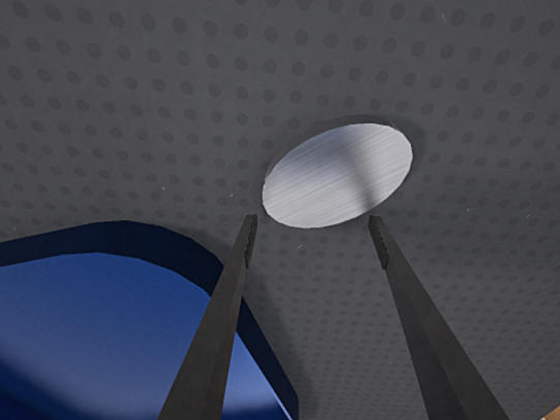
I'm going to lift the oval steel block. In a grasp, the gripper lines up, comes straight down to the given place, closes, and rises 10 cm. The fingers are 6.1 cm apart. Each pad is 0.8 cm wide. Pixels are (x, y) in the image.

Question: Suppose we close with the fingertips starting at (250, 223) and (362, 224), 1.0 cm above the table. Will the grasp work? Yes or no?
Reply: No
